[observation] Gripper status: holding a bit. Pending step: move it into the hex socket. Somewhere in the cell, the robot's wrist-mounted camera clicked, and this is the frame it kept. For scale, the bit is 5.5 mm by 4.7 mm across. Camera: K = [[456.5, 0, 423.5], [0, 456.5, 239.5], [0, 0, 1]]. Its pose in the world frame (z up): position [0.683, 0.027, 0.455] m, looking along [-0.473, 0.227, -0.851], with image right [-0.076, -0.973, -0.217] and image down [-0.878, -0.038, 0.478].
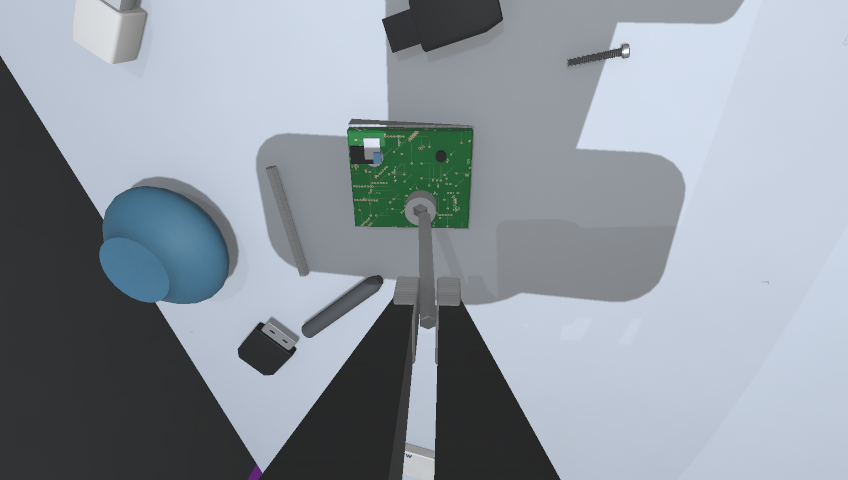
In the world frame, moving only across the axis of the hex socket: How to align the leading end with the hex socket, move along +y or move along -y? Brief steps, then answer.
Move right ≈ -1.9 mm, along [-0.17, -0.97, -0.17]
Move to the far side ≈ 2.3 mm, along [-0.98, 0.17, 0.02]
y: -1.9 × -0.97 + 2.3 × 0.17 = 2.2 mm
Final answer: +y
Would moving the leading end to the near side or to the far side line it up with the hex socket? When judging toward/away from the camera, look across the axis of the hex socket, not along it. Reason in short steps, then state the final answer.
Leading end at (424, 216), hex socket at (420, 211)
Gap along the axis ≈ 8.7 mm
Pushed straight in, it lands at (425, 207)
Its miss has a component of 5.1 px to the near side
Scale that way ≈ 2.2 px/mm
Offset = 5.1 / 2.2 = 2.3 mm
Final answer: Far side
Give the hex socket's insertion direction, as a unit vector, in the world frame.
[0.01, 0.17, -0.98]
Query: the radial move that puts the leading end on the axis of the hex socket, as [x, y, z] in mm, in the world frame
[-2.0, 2.2, 0.4]
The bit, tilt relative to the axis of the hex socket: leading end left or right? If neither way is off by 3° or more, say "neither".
Left
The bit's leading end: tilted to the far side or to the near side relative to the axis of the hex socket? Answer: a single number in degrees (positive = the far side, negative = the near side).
-4
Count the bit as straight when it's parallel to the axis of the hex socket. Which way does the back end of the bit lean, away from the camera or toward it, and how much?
Away from the camera, 4 degrees.
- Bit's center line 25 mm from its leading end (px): (425, 254)
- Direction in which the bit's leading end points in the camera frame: [-0.02, -0.56, 0.83]
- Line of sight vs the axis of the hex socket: 26°
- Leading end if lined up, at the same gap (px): (419, 221)
